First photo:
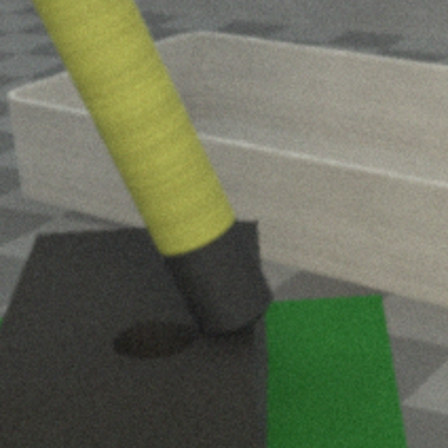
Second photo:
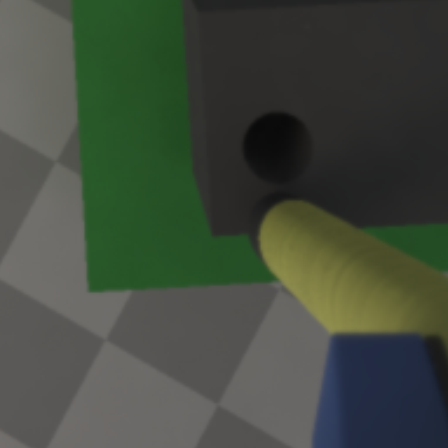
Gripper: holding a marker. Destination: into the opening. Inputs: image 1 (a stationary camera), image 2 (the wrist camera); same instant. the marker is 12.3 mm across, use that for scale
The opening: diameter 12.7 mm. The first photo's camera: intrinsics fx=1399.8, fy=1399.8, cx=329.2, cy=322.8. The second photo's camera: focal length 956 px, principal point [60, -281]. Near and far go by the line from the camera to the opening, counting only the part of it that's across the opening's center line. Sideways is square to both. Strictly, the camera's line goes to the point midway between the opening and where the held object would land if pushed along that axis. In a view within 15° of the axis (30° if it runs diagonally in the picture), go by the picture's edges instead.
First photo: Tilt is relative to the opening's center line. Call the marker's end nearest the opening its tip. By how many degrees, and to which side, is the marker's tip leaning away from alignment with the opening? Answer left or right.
19.2 degrees, right
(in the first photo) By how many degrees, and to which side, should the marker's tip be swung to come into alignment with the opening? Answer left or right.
19.2 degrees, left
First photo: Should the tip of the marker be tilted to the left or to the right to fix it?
The tip should be tilted to the left.
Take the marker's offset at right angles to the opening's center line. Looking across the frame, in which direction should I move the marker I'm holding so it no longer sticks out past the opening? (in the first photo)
To the left.
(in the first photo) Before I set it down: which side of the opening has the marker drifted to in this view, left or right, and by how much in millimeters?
Right, 12.7 millimeters
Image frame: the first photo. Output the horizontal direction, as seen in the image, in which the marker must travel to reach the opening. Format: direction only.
left
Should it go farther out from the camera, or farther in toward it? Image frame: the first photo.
Farther out from the camera, 2.1 mm.
